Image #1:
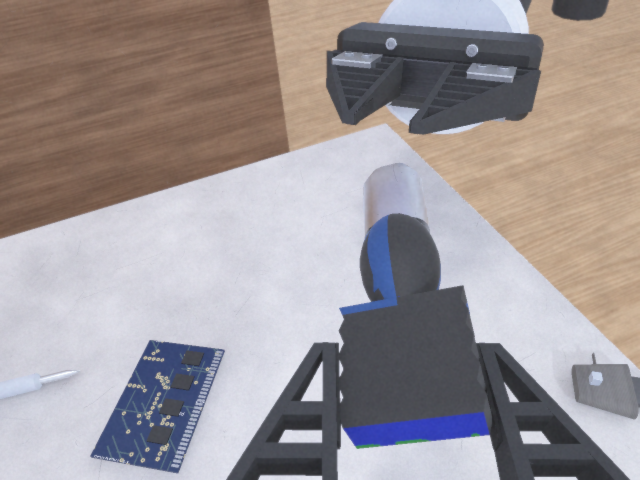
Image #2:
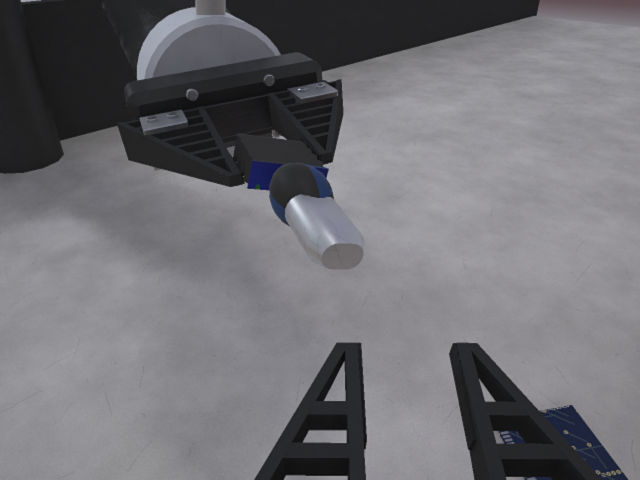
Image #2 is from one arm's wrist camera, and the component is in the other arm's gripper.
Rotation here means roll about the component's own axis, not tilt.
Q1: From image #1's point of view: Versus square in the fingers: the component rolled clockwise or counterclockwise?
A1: Counterclockwise
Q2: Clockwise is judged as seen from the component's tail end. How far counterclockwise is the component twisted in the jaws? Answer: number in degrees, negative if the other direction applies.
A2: 19
